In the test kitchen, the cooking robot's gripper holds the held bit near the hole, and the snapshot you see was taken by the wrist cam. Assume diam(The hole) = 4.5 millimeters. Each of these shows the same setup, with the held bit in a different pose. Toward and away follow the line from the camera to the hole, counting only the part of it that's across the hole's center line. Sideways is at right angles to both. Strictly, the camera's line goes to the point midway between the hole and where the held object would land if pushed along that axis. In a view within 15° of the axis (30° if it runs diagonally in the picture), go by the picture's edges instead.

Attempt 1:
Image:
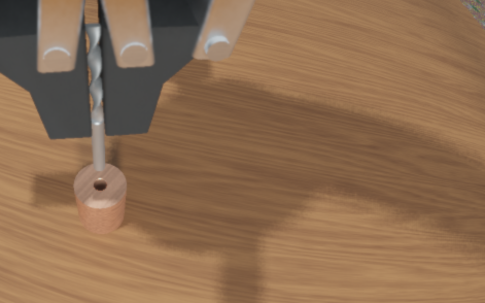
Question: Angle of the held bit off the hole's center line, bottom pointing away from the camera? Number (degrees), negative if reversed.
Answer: 0
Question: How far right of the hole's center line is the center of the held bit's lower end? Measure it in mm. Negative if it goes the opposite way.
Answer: 0.0
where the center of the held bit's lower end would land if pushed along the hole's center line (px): (100, 184)

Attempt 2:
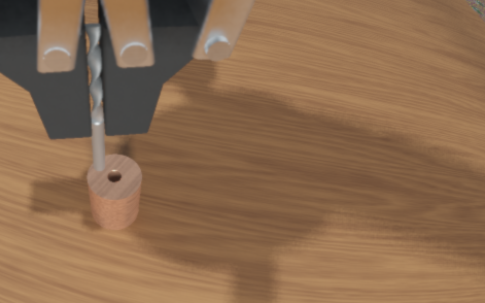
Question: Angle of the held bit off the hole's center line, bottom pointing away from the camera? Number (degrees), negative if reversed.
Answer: +2
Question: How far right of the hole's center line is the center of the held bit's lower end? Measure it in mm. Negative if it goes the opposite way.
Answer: -4.6
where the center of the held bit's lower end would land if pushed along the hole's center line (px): (100, 177)

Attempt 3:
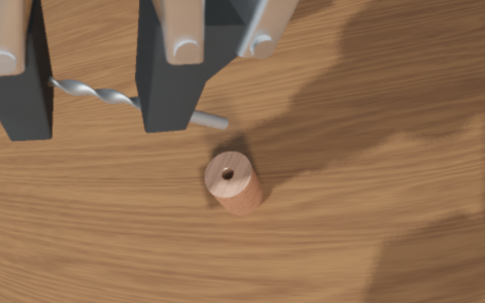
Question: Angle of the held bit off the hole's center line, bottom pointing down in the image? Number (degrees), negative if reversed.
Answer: -2
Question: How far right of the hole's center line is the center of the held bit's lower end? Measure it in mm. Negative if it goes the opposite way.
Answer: +7.8
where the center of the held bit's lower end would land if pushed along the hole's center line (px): (247, 163)

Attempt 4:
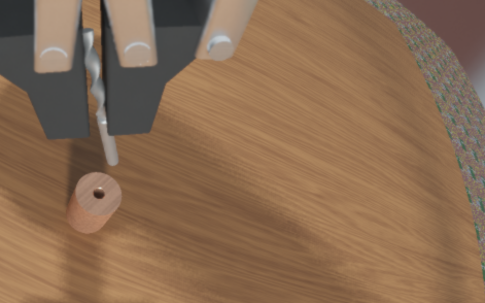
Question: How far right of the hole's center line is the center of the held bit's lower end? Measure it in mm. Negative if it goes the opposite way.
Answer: -1.5
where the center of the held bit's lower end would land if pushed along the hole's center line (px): (94, 193)

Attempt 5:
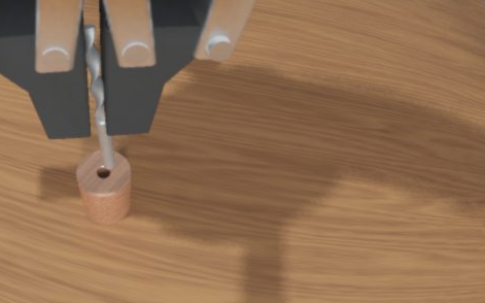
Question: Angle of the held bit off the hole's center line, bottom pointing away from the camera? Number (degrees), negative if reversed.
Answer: 0
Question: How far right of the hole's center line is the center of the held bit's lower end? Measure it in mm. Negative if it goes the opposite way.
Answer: +2.1
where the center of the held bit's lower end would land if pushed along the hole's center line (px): (110, 174)

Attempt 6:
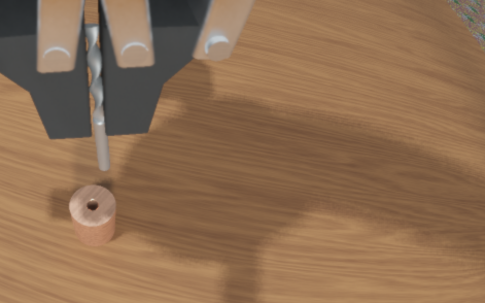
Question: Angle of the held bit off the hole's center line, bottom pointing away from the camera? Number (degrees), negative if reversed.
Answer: 0
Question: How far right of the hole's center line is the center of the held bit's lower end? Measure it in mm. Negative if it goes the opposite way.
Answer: +4.8
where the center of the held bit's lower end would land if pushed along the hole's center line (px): (105, 207)

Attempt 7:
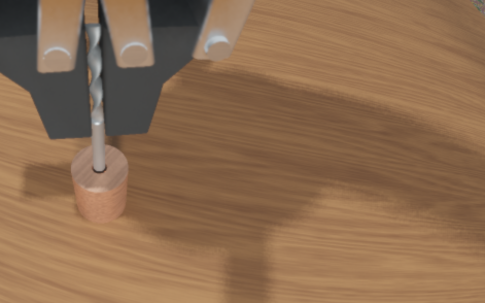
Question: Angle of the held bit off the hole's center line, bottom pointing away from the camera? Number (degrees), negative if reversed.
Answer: 0
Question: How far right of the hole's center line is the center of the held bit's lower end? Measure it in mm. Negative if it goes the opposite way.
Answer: -0.1
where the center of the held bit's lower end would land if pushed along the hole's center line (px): (99, 167)

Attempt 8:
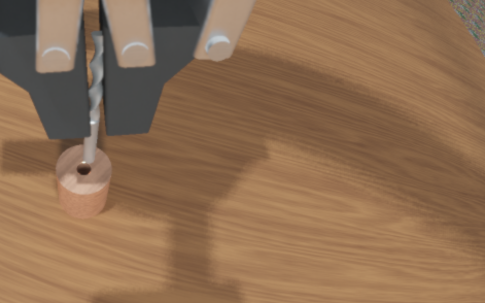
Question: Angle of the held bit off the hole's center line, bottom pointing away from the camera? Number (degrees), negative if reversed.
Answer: +1
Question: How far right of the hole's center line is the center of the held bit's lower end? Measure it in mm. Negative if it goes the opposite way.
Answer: +1.3
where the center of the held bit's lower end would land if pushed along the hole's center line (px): (88, 162)
